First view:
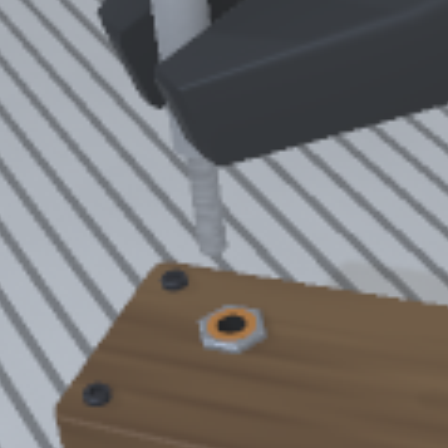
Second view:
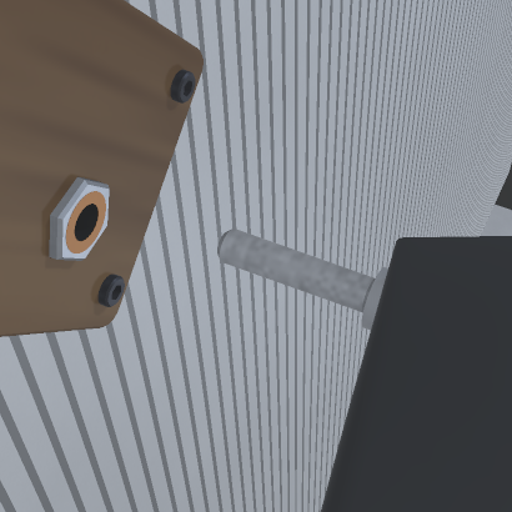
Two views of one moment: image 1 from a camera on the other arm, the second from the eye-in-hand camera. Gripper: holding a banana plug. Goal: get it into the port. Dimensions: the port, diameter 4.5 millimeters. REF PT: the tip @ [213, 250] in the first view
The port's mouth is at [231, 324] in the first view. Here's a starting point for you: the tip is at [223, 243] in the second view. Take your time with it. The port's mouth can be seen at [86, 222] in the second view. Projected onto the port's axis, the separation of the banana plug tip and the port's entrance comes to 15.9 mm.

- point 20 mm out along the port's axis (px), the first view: [216, 214]
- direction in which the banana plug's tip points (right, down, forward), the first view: [0.11, 0.86, 0.50]
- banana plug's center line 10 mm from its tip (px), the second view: [306, 273]
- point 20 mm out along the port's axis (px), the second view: [249, 280]
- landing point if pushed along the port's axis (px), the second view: [93, 197]
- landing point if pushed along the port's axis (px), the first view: [225, 337]
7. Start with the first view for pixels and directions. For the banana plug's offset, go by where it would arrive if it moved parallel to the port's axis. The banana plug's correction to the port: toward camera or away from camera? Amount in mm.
Away from camera, 2.7 mm.
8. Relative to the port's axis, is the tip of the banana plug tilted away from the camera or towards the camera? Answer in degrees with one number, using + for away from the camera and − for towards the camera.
0
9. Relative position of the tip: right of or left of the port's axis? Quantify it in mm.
1.1 mm left
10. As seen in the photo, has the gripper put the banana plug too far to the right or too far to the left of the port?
It has put it too far to the left.
